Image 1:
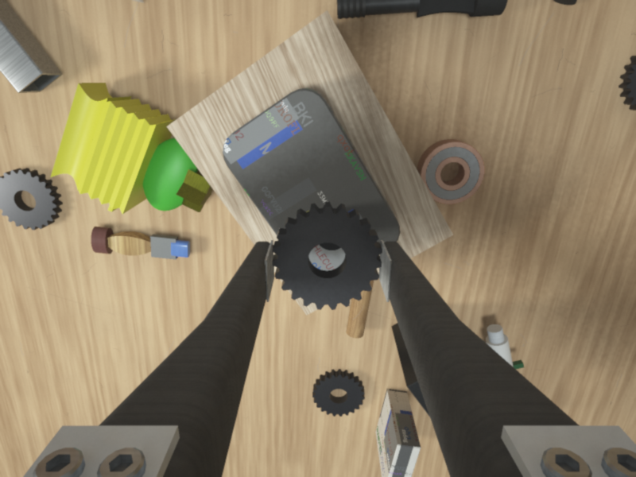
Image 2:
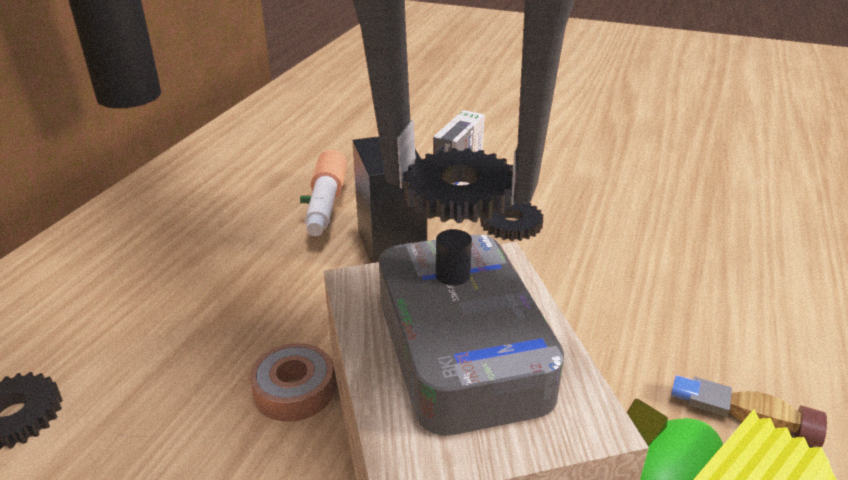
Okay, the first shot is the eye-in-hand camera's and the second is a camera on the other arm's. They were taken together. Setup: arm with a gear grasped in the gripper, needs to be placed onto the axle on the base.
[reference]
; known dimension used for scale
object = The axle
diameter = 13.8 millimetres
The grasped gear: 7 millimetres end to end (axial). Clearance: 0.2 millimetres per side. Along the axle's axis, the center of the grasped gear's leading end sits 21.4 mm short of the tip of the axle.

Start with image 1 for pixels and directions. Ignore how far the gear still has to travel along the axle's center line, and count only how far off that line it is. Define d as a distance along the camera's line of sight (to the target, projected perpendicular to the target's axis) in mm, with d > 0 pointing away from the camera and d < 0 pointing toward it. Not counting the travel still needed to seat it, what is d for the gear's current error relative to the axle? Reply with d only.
-1

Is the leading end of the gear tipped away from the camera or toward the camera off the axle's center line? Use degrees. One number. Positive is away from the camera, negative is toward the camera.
1

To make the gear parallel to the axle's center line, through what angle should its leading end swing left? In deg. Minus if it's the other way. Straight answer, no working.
-1

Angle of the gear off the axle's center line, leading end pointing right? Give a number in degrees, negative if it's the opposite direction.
-1
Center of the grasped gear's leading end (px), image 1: (326, 253)
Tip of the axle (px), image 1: (331, 235)
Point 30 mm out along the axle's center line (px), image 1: (332, 264)
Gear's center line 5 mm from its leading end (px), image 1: (327, 258)
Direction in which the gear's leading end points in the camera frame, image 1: [0.00, -0.33, 0.94]
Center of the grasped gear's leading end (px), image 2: (460, 192)
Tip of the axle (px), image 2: (453, 238)
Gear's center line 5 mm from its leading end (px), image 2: (460, 180)
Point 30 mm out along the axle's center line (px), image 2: (455, 169)
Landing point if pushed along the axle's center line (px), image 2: (458, 240)
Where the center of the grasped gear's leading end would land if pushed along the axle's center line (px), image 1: (327, 234)
